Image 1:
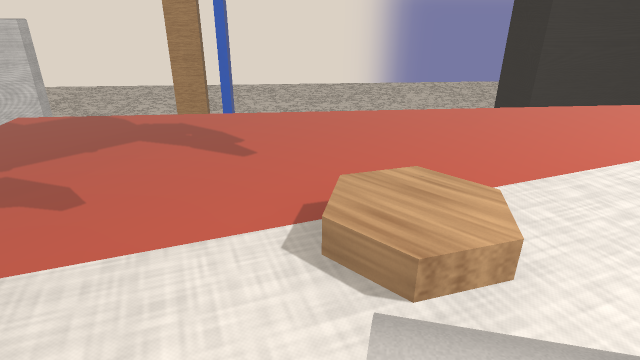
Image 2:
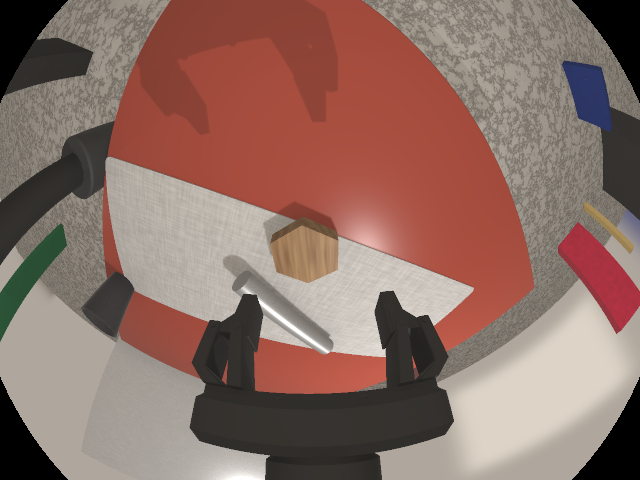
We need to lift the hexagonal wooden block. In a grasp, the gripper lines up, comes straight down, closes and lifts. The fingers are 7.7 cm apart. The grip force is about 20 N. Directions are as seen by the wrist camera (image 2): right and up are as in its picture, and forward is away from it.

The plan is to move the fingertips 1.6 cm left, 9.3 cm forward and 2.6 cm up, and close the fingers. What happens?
It's held firmly, and lifts cleanly.
